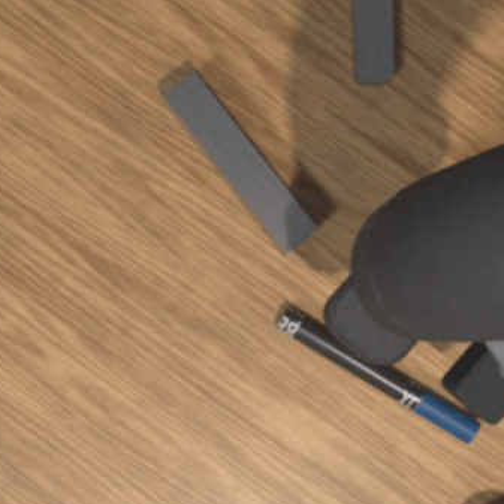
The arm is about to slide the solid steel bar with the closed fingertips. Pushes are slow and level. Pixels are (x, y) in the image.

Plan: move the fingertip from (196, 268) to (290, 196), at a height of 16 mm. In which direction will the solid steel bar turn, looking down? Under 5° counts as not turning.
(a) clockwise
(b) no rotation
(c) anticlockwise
c
